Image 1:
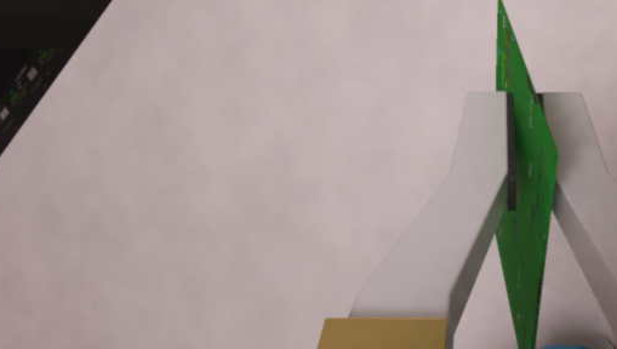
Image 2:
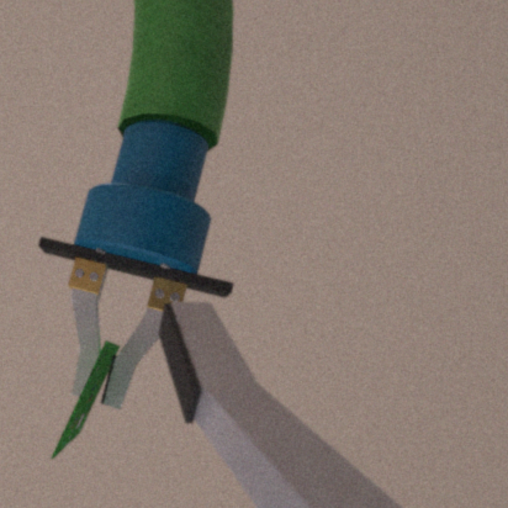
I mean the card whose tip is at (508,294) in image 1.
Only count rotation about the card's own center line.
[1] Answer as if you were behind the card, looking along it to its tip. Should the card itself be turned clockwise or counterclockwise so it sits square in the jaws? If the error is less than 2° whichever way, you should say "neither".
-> clockwise

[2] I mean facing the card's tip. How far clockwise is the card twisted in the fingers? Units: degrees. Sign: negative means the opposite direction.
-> +10.0

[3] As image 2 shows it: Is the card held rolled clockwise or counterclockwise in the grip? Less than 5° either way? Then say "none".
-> clockwise
